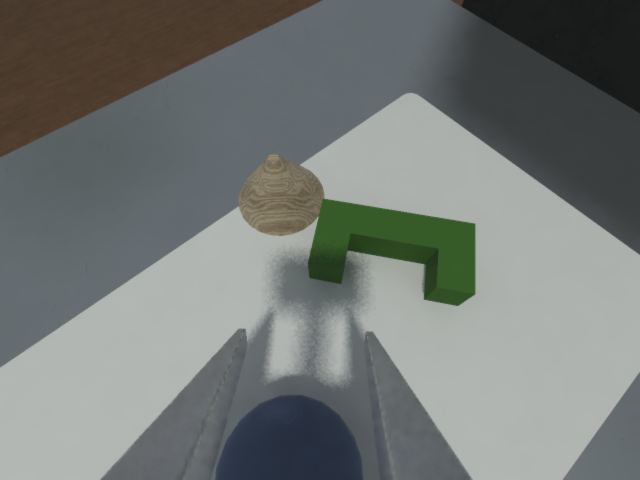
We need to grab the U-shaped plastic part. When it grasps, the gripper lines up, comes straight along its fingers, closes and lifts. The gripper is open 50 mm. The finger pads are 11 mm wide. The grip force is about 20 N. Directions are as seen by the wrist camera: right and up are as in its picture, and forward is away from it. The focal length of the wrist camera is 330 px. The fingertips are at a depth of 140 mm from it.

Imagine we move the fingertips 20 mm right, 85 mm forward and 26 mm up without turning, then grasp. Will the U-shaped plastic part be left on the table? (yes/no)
no

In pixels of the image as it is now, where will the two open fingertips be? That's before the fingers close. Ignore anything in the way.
(303, 261) and (376, 263)

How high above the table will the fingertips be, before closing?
23 mm

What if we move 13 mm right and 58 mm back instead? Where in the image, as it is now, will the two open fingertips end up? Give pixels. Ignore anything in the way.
(247, 405) and (449, 410)
